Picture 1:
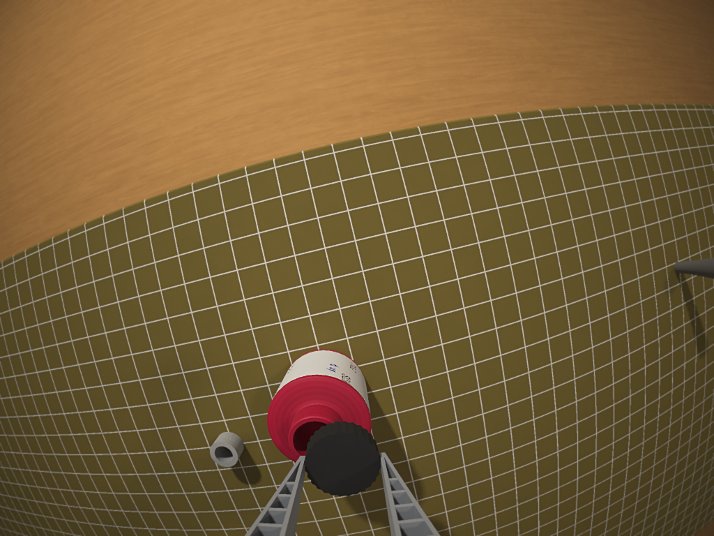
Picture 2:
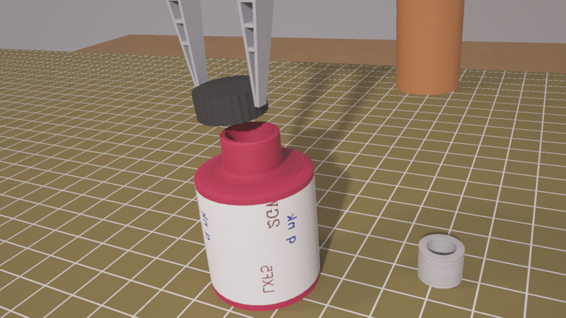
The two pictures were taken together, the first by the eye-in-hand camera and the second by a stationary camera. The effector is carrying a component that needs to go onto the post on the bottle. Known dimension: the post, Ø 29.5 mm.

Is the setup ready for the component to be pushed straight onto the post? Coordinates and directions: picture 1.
No. Tilt the component's back end 2° to the left and 2° away from the viewer, pivoting on its leading end. Shift the component 1.39 cm to the left and 0.16 cm toward the viewer. Then slide it straight on.
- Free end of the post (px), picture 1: x=315, y=441
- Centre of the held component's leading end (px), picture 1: x=342, y=452
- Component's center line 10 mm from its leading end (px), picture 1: x=342, y=462
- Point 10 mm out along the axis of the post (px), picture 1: x=314, y=450
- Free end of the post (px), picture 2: x=249, y=131
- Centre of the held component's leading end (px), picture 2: x=232, y=112
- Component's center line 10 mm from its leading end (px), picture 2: x=229, y=93
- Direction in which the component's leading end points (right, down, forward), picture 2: [0.14, 0.90, 0.42]
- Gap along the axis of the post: 0.64 cm
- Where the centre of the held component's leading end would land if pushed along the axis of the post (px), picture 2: x=234, y=124
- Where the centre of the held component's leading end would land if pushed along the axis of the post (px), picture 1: x=342, y=447
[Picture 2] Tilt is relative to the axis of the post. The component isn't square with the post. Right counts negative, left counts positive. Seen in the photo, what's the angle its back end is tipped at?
3°
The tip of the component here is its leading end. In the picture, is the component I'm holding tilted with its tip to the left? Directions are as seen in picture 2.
No
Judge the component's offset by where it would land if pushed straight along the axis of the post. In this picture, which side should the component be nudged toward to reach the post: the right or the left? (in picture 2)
It should be nudged toward the right.
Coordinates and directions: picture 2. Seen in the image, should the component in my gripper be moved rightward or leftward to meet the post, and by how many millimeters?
Rightward, 7.0 mm
